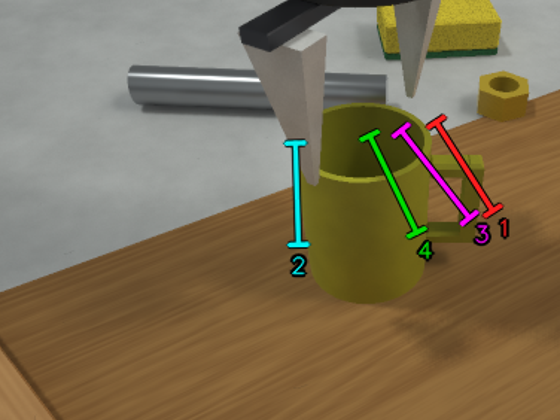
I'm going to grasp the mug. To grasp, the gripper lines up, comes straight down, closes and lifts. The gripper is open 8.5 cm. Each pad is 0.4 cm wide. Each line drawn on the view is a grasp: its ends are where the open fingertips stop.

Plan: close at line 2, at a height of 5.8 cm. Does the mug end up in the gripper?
No.
